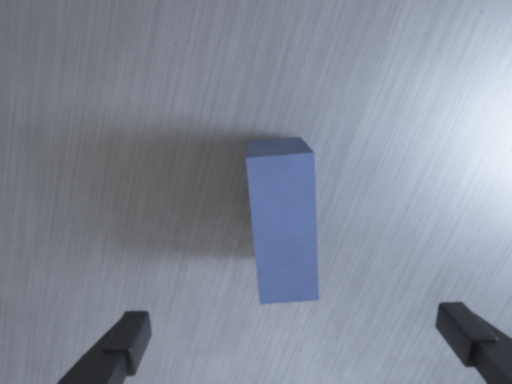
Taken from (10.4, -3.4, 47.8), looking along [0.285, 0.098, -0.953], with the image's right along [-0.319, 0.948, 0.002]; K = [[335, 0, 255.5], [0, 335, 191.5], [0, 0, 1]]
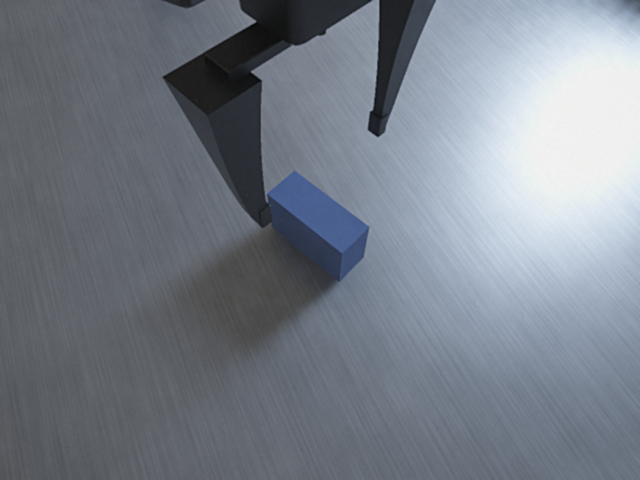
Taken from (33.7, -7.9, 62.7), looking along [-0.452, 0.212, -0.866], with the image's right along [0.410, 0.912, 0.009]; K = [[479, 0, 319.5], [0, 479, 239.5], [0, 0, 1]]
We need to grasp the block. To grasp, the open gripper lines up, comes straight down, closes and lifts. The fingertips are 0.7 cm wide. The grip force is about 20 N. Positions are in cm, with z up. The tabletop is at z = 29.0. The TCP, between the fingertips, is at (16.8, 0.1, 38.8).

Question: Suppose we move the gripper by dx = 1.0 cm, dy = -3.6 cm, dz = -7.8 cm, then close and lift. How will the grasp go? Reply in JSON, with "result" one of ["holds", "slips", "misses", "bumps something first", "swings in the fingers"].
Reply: {"result": "bumps something first"}

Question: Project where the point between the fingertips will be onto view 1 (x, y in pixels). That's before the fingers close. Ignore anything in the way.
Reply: (209, 220)

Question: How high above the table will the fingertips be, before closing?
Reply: 2.0 cm
